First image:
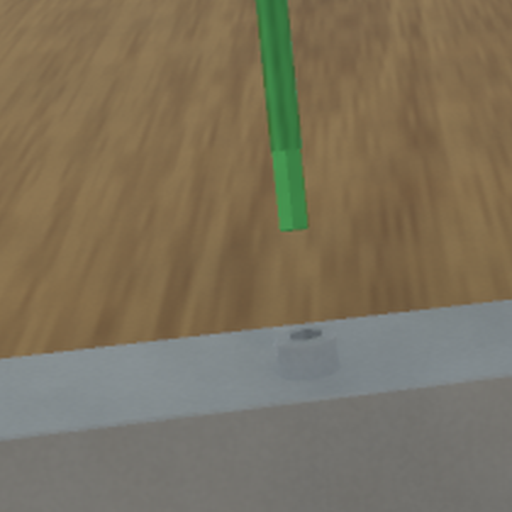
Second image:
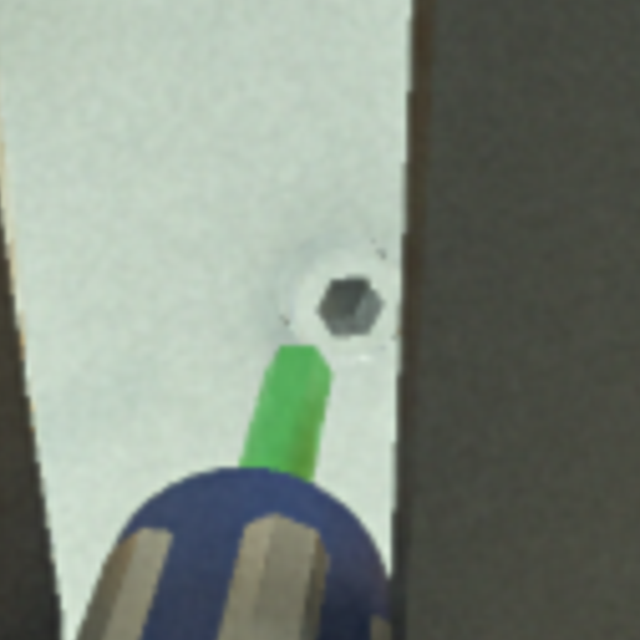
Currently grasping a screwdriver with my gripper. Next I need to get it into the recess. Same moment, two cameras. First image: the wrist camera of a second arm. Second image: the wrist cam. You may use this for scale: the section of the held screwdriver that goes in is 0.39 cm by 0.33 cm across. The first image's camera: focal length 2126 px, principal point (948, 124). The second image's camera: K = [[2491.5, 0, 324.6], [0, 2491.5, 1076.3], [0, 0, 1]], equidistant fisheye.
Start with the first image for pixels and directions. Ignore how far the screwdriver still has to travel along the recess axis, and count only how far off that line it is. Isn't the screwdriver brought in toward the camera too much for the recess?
No
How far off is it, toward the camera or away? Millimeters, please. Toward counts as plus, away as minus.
-5.3 mm
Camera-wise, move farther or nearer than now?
Nearer
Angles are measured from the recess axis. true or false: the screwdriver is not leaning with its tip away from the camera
true
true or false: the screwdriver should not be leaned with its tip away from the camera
false
